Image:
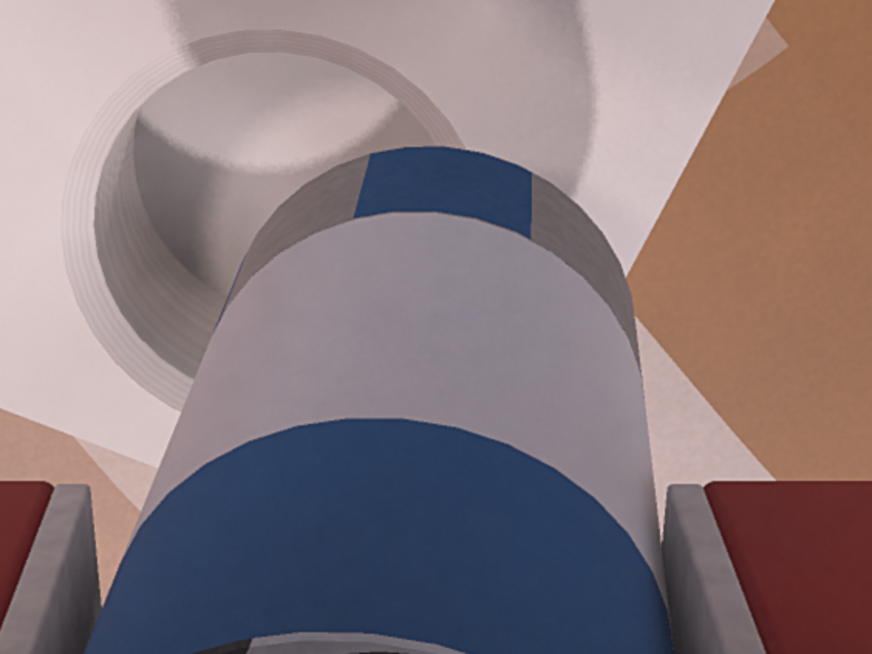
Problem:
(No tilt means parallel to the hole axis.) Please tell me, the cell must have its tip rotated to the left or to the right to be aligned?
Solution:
To the left.
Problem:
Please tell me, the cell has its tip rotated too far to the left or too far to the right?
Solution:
Too far to the right.
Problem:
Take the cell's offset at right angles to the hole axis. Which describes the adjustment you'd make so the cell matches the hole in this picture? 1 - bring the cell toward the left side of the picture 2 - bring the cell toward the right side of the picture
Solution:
1
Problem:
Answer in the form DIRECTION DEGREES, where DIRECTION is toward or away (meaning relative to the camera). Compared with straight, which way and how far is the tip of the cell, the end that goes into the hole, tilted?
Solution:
toward 2
